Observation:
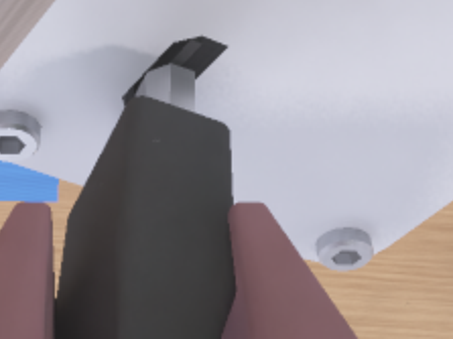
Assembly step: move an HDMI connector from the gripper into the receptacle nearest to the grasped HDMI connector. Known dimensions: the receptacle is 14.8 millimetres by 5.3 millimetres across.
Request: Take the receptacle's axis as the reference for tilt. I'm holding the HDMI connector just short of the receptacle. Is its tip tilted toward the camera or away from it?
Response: Away from the camera.

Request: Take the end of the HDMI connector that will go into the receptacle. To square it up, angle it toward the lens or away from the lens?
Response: Toward the lens

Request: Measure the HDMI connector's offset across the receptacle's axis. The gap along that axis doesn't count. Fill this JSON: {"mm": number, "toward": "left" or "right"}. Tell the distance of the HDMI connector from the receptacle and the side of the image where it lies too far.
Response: {"mm": 2.1, "toward": "left"}

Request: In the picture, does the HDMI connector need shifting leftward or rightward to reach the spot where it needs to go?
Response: It needs shifting rightward.

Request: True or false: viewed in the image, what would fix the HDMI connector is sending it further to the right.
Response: True

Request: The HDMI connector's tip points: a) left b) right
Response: b

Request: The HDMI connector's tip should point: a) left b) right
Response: a

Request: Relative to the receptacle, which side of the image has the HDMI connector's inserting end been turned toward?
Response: Right

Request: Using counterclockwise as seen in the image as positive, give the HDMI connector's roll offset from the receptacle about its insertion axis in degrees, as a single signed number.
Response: 10

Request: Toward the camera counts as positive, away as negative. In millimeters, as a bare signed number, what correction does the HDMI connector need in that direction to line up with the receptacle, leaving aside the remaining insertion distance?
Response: 3.8
